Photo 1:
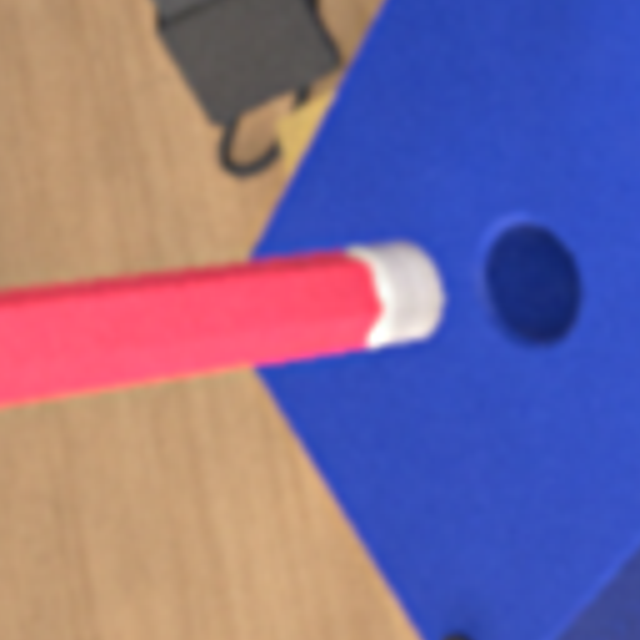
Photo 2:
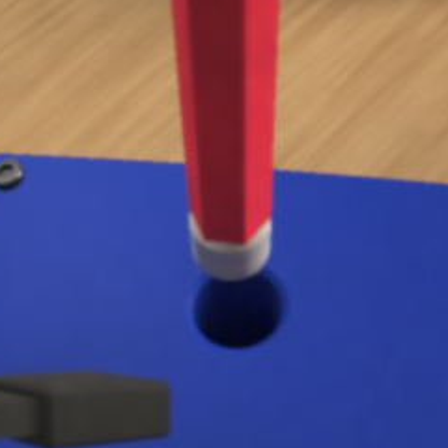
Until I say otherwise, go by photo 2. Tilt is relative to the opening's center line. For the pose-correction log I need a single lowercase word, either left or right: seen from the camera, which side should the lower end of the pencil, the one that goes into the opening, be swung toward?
right
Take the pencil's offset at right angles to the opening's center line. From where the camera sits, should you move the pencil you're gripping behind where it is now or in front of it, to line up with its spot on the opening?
Behind
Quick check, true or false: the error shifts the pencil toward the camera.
True
